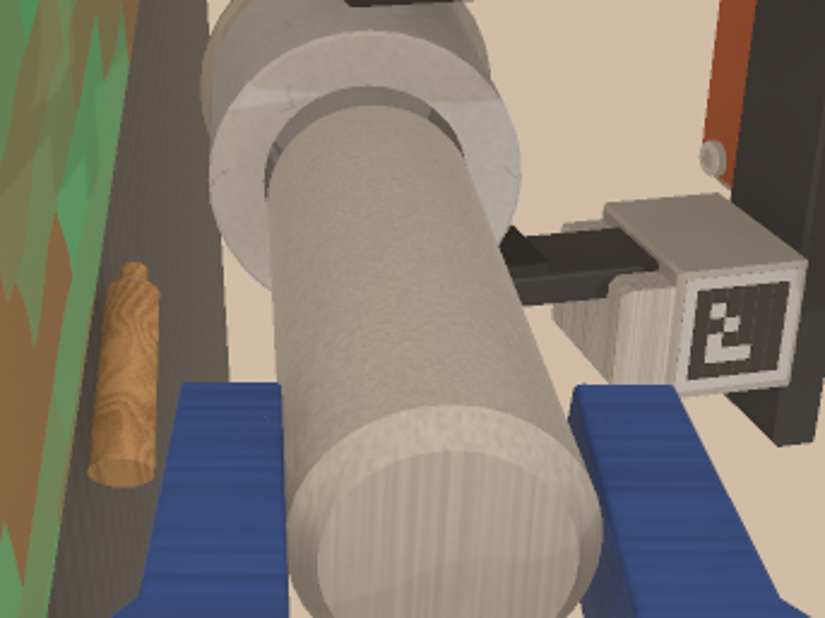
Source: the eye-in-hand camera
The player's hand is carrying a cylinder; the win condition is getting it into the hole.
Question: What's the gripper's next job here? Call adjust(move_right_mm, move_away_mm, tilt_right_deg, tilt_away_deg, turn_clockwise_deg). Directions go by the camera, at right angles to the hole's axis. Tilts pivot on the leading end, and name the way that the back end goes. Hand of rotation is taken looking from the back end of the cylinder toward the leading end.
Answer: adjust(0.0, -0.2, 0, 0, 0)
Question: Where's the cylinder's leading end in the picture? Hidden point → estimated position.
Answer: [368, 193]
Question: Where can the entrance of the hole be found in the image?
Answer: [365, 181]
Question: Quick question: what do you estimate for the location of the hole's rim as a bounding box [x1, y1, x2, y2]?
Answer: [264, 86, 466, 271]
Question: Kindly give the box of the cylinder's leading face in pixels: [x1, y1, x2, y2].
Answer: [287, 117, 449, 265]
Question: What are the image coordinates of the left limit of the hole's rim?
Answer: [266, 202]
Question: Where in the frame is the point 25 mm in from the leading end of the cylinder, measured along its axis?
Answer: [393, 311]
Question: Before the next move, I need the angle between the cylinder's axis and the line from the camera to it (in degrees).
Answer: 24
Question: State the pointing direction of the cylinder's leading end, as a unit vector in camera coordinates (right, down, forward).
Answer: [0.01, -0.33, 0.94]
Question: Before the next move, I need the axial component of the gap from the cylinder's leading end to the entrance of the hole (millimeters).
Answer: 3
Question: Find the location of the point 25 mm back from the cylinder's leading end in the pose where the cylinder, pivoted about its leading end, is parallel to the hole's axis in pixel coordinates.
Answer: [393, 311]
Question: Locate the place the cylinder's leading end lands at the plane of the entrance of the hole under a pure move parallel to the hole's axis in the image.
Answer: [365, 182]
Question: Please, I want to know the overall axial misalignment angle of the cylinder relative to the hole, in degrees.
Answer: 0
